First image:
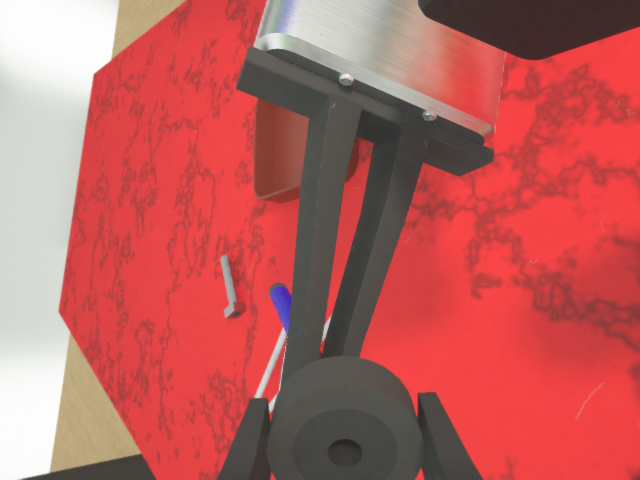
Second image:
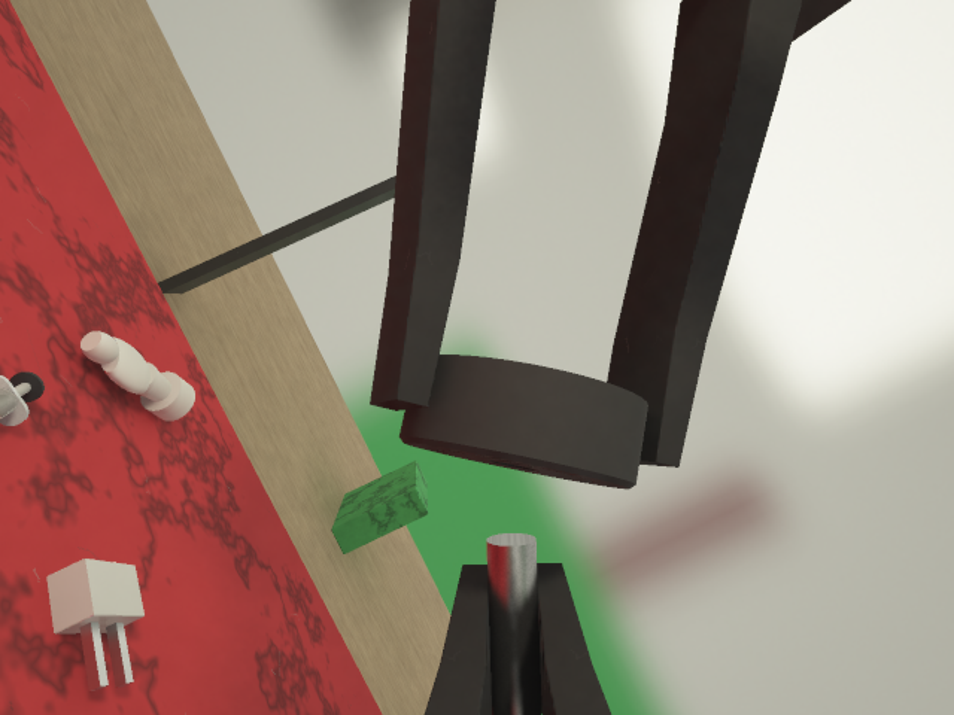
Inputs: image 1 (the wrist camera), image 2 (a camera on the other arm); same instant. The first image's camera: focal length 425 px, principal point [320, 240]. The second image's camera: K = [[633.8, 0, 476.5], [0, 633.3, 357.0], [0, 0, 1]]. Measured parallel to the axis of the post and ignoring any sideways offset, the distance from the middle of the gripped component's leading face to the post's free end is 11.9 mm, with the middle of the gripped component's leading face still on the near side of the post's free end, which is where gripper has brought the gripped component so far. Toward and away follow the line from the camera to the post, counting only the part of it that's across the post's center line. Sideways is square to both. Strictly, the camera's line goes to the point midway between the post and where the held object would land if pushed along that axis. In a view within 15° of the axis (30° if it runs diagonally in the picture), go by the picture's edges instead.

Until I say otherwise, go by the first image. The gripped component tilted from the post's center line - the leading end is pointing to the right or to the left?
right
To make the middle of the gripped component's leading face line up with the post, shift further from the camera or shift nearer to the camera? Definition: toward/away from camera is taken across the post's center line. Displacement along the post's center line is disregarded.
further
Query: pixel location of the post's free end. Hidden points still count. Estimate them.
[331, 397]
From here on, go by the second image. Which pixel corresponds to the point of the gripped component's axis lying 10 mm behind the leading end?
[526, 404]
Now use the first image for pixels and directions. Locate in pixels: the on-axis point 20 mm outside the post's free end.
[353, 441]
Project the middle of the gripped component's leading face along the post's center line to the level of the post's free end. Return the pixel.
[331, 392]
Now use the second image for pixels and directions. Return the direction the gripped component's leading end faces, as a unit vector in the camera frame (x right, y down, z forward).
[-0.20, 0.96, -0.19]
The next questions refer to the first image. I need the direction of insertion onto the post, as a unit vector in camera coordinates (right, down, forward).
[-0.25, -0.19, 0.95]
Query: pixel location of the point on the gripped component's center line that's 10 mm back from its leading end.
[344, 443]
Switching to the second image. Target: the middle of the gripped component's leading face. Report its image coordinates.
[514, 466]
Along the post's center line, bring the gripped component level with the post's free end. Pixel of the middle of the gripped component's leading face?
[517, 542]
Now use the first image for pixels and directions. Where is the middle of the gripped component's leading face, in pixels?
[343, 415]
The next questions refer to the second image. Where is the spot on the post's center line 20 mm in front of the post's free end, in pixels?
[507, 414]
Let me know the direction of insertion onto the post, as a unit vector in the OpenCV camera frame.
[0.03, 1.00, -0.03]
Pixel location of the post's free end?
[511, 539]
